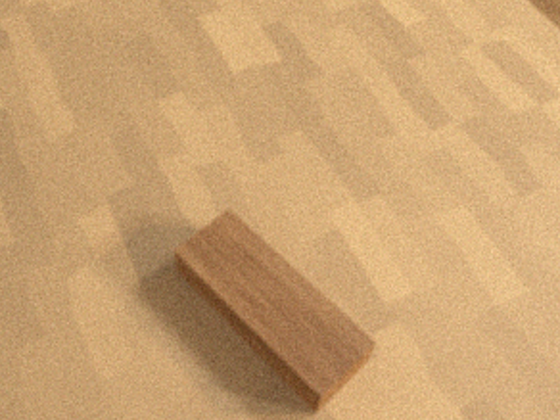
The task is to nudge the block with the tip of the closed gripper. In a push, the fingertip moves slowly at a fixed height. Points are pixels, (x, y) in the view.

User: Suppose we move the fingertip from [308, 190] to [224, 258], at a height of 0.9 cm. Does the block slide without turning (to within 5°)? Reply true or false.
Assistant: false
